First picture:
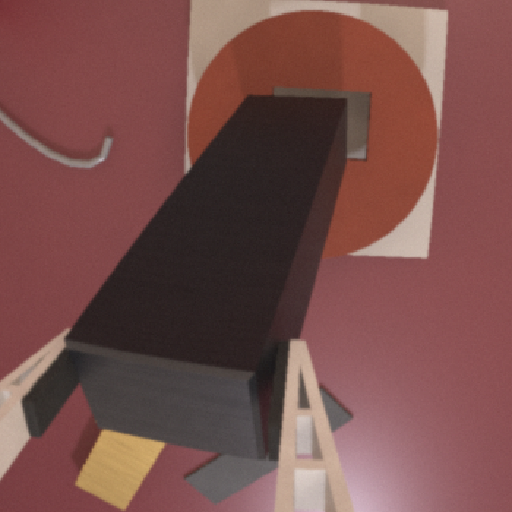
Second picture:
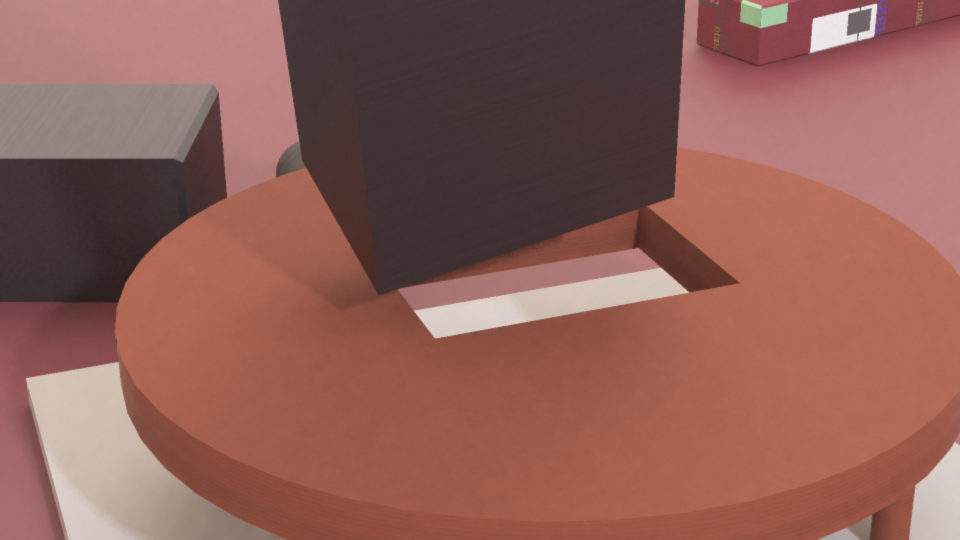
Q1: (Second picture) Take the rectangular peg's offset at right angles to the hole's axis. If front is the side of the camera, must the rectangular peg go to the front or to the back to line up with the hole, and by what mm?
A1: To the back, 3.7 mm.
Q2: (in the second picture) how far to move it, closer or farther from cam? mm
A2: farther, 3.7 mm
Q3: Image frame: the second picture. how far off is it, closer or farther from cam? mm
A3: closer, 3.7 mm
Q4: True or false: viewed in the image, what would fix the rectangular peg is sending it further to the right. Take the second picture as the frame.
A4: True
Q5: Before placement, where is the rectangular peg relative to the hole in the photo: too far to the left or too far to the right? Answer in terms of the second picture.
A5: It's too far to the left.
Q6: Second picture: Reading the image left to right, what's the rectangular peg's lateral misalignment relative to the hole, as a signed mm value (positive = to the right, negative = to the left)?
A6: -8.0 mm
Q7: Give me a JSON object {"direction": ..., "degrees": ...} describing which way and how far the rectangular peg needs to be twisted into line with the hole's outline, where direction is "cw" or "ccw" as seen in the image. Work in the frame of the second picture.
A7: {"direction": "cw", "degrees": 3}
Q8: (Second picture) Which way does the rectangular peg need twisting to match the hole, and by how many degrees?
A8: Clockwise, 3°
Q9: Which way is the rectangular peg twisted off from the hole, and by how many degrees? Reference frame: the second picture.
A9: Counterclockwise, 3°
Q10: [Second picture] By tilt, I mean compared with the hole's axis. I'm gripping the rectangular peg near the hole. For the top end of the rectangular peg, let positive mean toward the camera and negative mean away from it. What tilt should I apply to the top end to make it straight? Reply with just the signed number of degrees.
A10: -19
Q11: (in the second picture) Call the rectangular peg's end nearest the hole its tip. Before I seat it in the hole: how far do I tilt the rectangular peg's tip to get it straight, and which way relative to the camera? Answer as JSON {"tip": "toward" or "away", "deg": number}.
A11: {"tip": "toward", "deg": 19}
